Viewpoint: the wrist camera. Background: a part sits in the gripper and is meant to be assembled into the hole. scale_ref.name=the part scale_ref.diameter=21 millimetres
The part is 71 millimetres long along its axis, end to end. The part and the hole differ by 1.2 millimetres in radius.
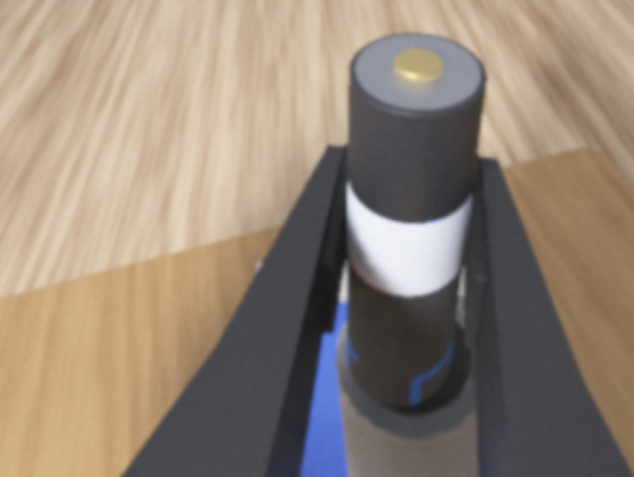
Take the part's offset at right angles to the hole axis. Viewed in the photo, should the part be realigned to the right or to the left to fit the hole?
Right

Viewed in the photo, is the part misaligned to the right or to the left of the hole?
Left

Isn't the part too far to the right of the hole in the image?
No

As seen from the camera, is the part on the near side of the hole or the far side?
near

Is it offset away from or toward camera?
Toward

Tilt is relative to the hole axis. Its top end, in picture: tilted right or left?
right

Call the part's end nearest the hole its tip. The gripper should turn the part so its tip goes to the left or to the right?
So the tip goes to the right.
